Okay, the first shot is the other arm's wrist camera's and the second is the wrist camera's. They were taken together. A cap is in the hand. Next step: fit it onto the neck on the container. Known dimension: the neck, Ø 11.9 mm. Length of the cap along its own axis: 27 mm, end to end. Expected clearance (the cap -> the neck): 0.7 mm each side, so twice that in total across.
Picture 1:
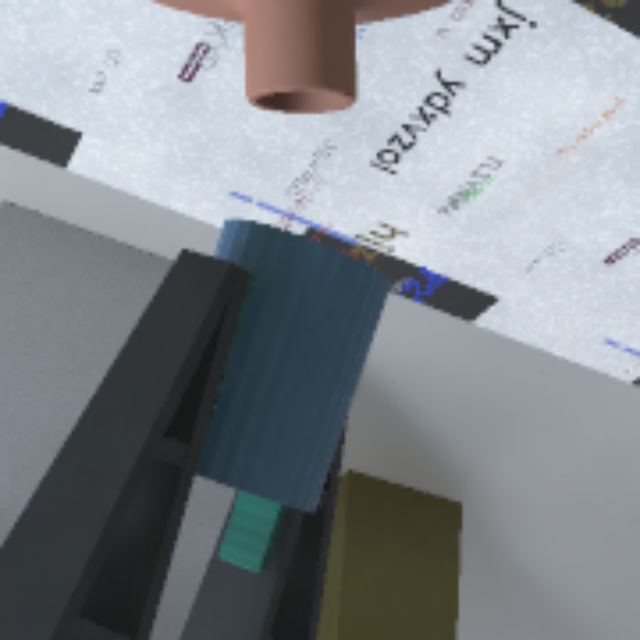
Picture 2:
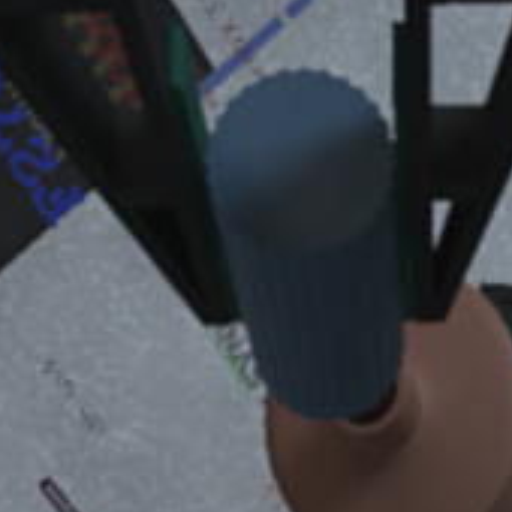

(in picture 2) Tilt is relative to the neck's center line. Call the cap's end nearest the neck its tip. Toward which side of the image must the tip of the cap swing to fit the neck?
Right
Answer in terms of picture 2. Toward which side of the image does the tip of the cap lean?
Left
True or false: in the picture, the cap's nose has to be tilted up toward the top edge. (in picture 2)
True
